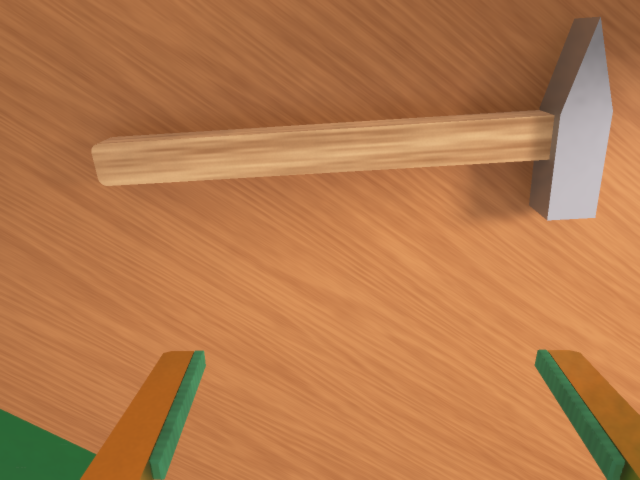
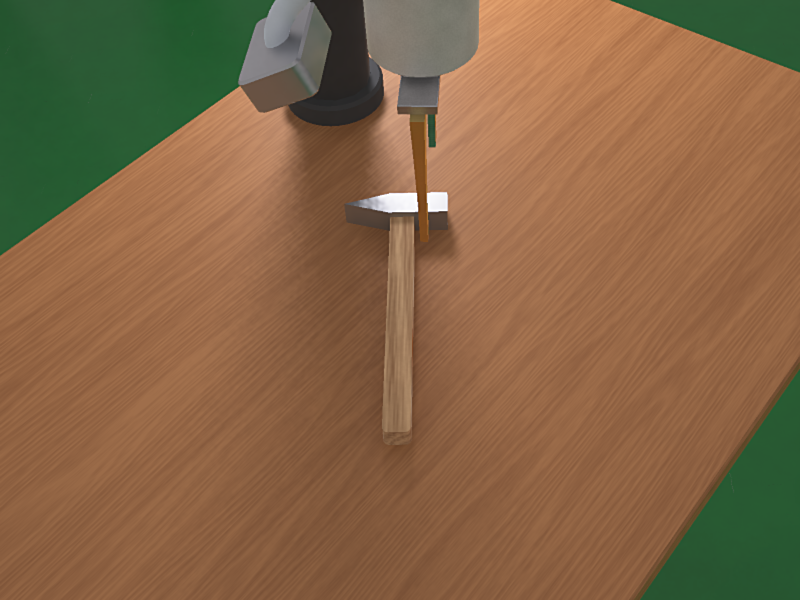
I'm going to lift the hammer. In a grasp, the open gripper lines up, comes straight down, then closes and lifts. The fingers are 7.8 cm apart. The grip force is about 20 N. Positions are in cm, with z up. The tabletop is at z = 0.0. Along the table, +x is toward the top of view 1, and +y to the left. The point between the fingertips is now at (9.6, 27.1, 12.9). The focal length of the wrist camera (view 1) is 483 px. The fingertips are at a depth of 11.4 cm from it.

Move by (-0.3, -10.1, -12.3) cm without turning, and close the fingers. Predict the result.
It's held firmly, and lifts cleanly.

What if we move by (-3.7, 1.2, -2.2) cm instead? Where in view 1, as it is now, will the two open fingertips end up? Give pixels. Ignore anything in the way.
(195, 413) and (448, 413)

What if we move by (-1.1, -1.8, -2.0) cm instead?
(287, 345) and (563, 345)

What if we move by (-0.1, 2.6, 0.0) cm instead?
(98, 360) and (424, 360)

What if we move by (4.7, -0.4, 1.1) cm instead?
(192, 176) and (629, 173)
